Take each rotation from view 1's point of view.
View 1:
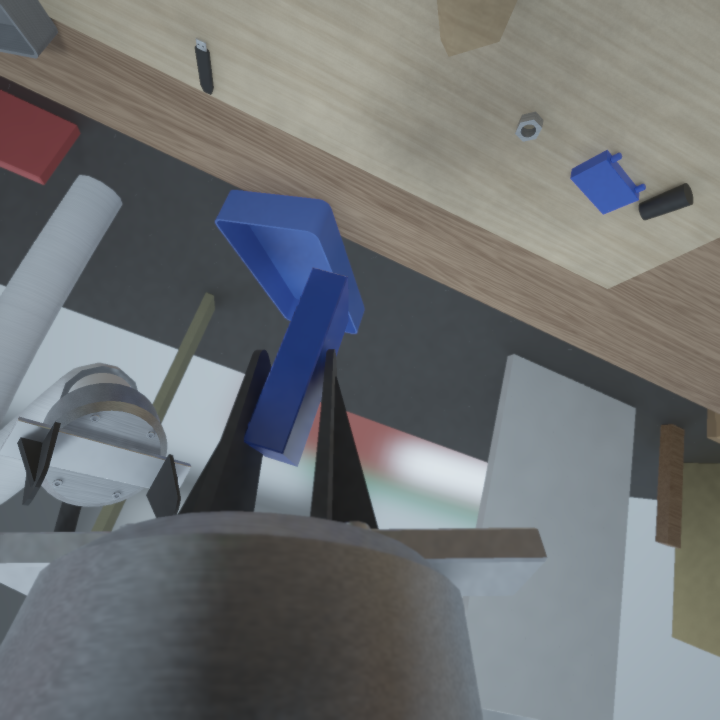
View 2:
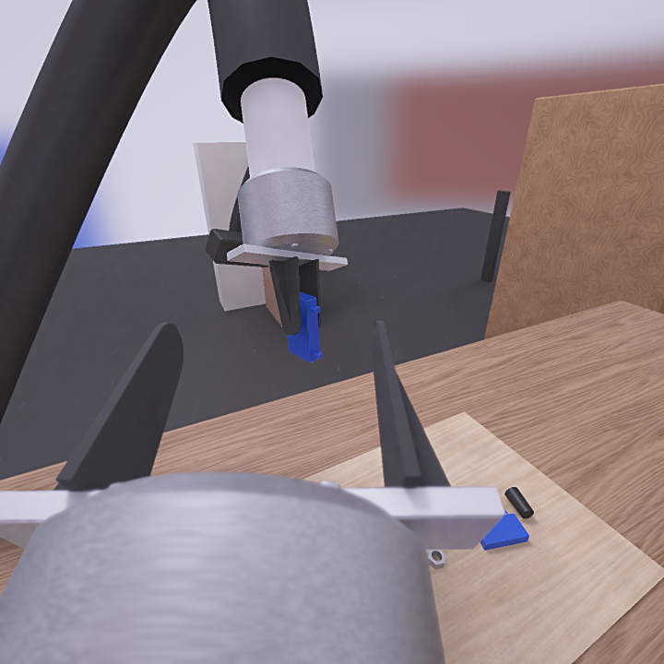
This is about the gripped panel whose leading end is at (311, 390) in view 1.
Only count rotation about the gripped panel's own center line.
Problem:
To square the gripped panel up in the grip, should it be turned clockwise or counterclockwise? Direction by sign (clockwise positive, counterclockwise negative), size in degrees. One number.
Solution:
-17
